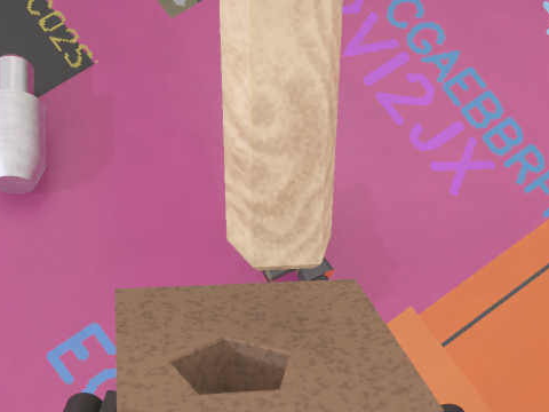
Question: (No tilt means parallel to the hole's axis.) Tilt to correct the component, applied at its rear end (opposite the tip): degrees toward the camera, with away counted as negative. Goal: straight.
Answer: -6°

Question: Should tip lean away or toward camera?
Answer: toward

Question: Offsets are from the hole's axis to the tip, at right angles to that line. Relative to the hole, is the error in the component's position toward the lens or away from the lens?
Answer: Away from the lens

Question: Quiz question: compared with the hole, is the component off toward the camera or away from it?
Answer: Away from it

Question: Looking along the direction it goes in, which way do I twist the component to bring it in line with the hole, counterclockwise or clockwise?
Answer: Twist it 3° counterclockwise.

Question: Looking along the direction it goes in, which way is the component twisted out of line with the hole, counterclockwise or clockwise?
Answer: It's twisted 3° clockwise out of line.

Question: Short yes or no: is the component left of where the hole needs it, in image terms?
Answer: No

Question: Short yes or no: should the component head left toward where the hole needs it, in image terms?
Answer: Yes
